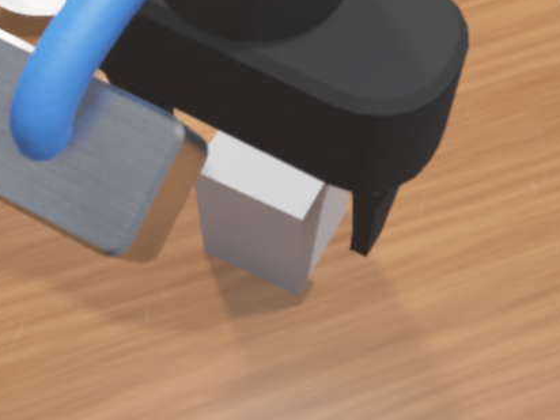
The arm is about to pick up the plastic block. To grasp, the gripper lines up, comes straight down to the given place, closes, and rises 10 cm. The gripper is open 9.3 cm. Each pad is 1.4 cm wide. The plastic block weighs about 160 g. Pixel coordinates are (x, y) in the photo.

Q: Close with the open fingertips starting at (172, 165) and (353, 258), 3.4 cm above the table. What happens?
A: It's held firmly, and lifts cleanly.
